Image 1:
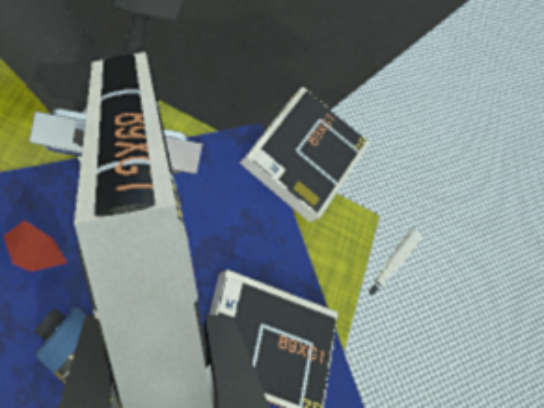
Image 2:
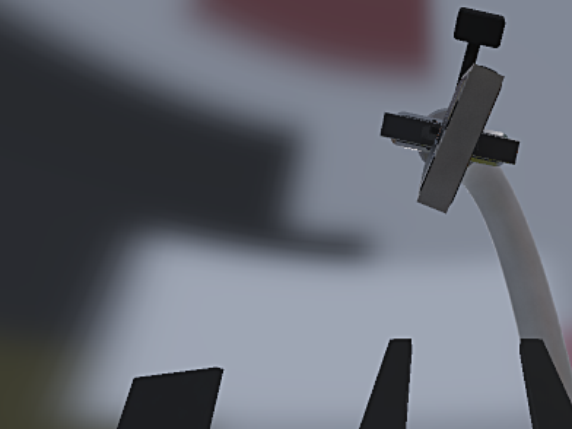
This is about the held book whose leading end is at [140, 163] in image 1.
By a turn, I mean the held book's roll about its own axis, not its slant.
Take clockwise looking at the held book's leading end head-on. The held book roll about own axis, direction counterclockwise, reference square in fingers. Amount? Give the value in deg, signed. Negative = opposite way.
-10.6
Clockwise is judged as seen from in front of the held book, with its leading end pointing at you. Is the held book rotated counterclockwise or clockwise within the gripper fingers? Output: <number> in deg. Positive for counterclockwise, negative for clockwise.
-10.6
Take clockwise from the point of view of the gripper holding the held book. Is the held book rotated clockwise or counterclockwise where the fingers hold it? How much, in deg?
10.6° counterclockwise
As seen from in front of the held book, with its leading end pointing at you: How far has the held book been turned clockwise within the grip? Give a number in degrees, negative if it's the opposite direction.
10.6
